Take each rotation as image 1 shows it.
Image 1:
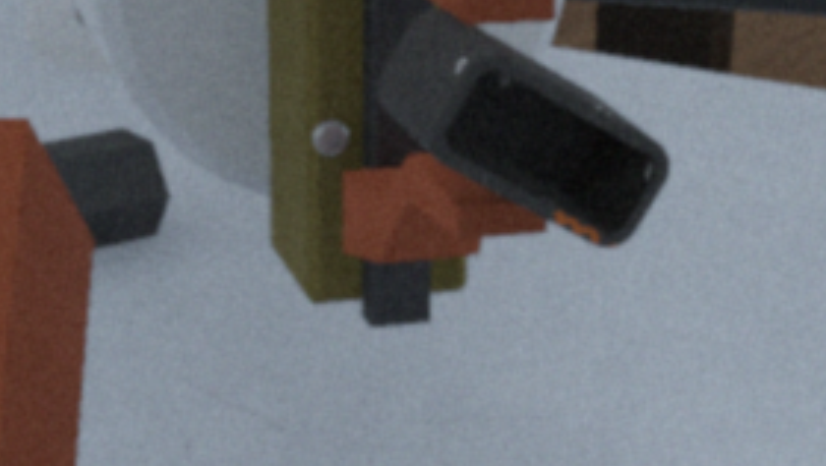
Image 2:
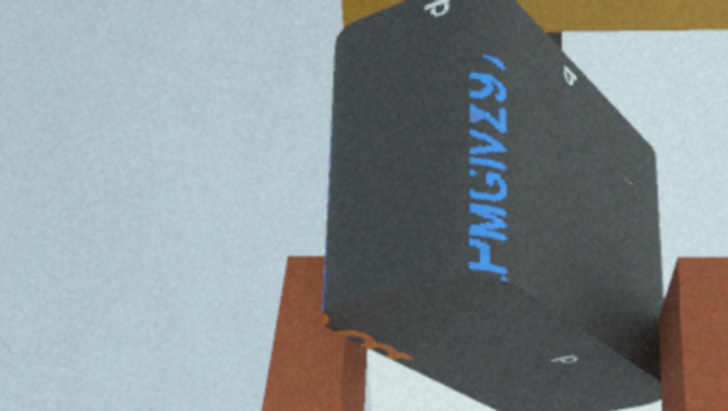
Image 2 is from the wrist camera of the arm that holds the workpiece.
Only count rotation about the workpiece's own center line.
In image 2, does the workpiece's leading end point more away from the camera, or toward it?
away
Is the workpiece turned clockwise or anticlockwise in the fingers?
clockwise
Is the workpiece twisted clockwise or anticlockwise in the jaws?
clockwise
